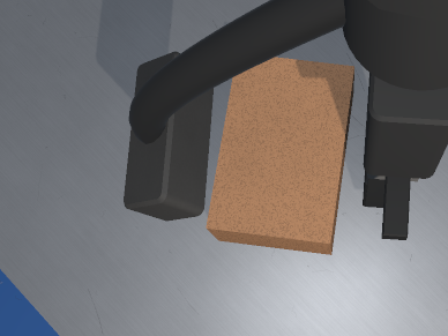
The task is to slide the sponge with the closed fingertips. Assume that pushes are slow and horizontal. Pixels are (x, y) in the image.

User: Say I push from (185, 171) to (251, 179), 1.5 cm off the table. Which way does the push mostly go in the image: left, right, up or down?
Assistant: right

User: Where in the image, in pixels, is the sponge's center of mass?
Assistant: (285, 155)

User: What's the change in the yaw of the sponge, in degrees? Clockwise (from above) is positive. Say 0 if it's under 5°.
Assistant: -14
